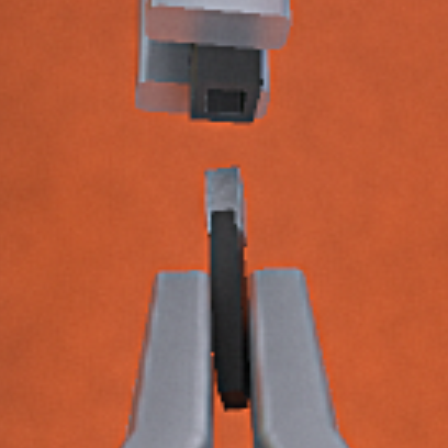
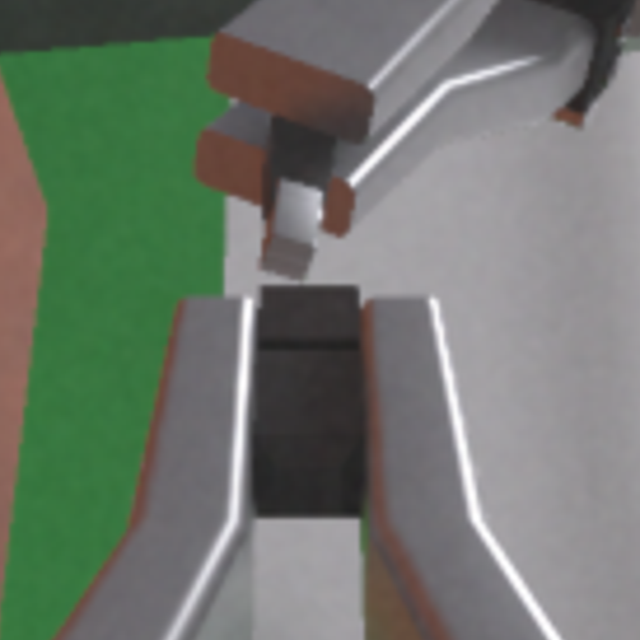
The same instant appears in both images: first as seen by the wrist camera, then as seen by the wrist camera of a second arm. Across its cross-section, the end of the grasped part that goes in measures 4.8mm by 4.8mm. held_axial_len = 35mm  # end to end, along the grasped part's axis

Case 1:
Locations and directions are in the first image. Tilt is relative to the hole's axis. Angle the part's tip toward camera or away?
toward

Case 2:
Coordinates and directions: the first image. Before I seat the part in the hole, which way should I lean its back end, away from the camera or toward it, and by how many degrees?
Away from the camera, by 3 degrees.

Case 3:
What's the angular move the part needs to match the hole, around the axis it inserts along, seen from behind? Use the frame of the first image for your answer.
18 degrees clockwise

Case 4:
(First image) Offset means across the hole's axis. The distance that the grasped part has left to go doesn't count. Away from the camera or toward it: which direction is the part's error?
Away from the camera.

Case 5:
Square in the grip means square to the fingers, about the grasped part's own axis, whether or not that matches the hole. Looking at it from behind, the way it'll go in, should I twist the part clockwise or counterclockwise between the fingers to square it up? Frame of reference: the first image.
clockwise
